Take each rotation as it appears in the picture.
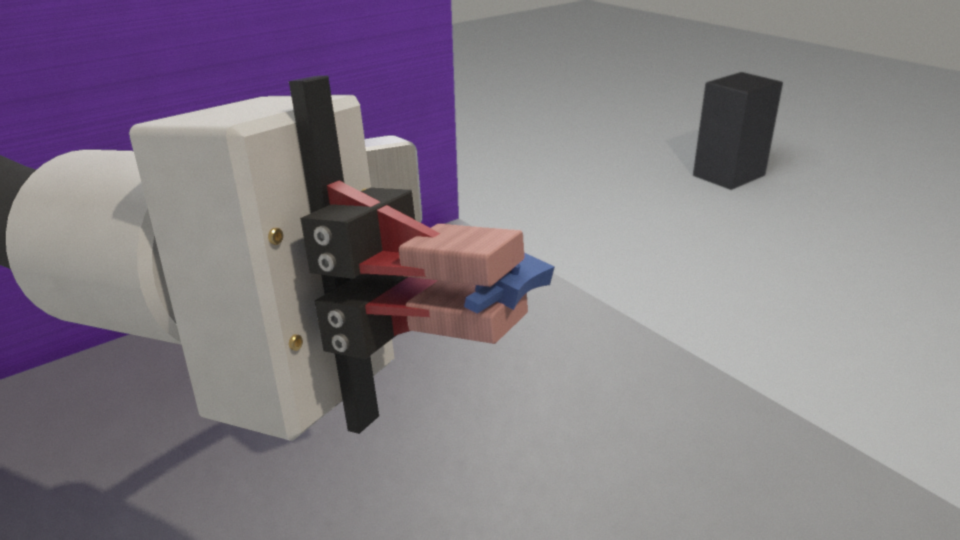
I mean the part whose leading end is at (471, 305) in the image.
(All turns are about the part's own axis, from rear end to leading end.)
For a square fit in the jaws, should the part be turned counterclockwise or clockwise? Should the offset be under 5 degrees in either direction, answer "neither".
Counterclockwise

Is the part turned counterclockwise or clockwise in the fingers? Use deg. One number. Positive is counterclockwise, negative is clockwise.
-17
